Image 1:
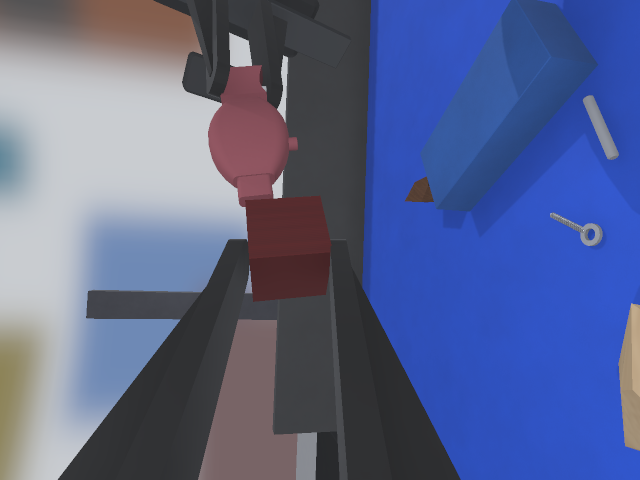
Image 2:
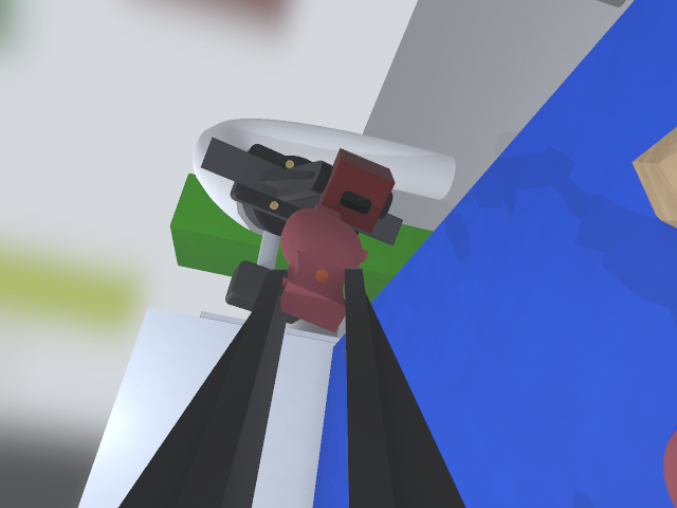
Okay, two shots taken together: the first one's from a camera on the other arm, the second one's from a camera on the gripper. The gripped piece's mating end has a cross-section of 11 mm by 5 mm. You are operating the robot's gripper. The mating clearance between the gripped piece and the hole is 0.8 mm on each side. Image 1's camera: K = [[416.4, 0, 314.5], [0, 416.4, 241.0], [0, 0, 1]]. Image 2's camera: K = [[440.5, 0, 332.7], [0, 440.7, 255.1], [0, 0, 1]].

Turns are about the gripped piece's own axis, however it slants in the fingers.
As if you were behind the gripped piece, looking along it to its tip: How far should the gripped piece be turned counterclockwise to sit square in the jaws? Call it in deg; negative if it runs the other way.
26

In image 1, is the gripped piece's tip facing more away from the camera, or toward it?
toward

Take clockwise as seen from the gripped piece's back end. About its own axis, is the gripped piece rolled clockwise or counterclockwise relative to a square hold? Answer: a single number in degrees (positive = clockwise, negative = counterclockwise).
26

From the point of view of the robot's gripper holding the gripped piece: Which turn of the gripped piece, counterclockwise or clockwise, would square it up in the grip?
counterclockwise
